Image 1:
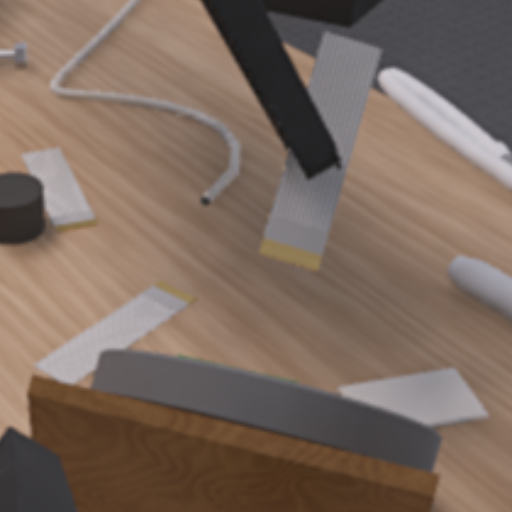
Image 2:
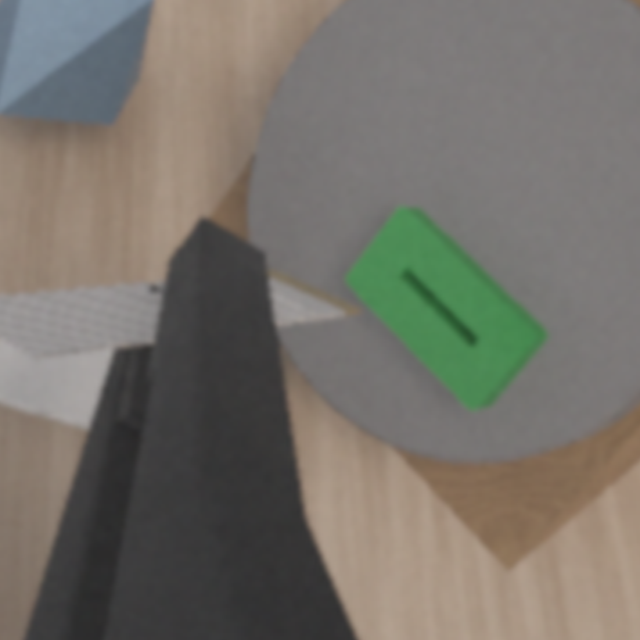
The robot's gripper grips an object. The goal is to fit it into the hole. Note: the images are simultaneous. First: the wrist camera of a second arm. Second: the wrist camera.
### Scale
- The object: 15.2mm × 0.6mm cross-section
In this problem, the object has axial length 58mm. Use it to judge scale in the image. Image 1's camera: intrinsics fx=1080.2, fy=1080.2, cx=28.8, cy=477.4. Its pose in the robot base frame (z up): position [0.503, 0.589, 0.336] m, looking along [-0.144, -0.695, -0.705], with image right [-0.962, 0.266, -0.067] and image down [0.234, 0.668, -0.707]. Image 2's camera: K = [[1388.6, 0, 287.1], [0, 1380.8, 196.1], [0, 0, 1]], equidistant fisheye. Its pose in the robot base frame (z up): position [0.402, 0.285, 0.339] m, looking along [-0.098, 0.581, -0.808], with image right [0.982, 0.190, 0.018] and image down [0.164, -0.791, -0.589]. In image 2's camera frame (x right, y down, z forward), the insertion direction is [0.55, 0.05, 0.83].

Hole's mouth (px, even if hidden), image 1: [240, 372]
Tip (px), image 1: [288, 262]
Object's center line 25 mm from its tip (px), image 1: [316, 166]
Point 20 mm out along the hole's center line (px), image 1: [262, 294]
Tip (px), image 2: [317, 291]
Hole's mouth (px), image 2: [437, 307]
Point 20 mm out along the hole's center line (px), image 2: [371, 309]
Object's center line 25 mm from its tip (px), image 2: [196, 305]
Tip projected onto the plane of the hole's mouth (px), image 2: [419, 289]
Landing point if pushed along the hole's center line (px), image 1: [257, 376]
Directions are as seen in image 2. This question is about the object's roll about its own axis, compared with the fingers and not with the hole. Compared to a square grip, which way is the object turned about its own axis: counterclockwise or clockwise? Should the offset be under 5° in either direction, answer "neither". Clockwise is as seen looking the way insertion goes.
Counterclockwise
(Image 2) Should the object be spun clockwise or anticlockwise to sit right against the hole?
clockwise
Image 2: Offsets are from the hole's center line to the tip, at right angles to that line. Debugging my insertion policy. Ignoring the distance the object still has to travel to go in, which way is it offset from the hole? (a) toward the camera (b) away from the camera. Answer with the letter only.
b
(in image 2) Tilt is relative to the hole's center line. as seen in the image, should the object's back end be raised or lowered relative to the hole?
it should be raised.
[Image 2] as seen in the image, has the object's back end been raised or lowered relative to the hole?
it's been lowered.
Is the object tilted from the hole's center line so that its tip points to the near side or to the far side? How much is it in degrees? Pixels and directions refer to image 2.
3° to the near side
